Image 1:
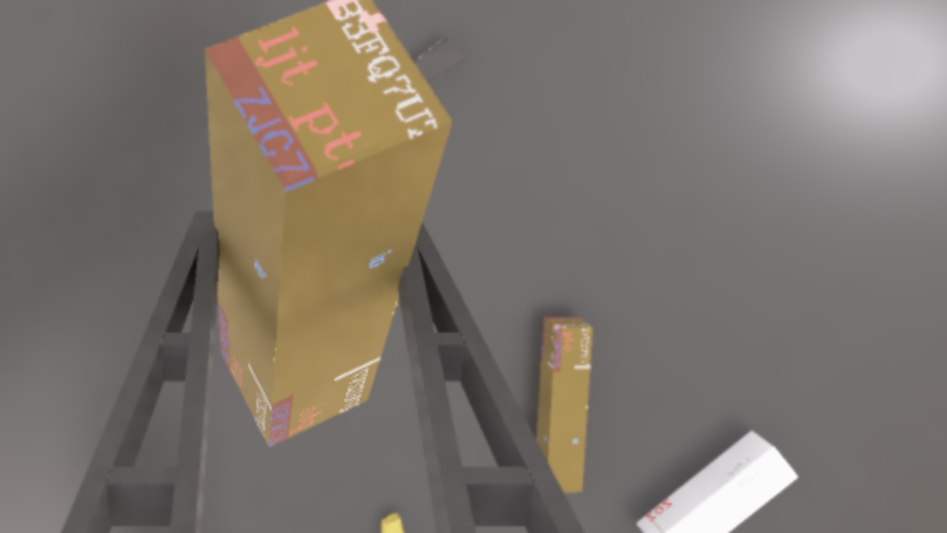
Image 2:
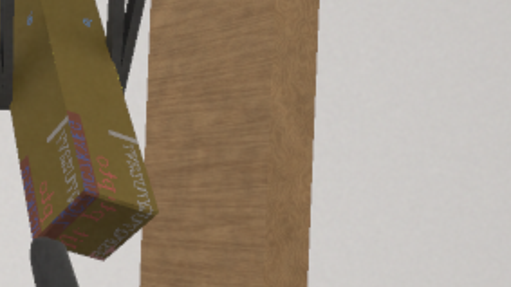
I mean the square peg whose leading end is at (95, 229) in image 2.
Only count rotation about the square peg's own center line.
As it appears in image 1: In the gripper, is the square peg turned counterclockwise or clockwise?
Counterclockwise

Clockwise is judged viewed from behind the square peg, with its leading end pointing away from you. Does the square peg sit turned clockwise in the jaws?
No
